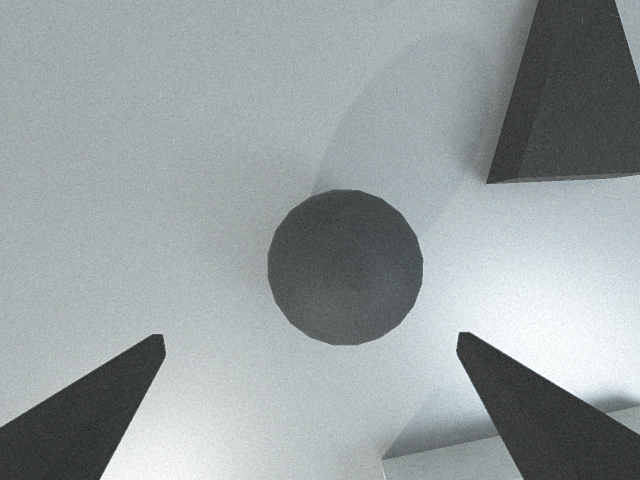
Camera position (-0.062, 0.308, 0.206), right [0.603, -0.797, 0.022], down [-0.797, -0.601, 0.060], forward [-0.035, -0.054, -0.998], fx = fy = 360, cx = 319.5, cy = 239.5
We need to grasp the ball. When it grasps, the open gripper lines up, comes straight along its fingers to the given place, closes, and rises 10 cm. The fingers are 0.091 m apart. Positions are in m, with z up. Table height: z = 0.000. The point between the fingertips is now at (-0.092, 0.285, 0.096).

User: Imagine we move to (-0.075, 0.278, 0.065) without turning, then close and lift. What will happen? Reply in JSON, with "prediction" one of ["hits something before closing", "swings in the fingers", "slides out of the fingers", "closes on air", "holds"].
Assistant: {"prediction": "slides out of the fingers"}
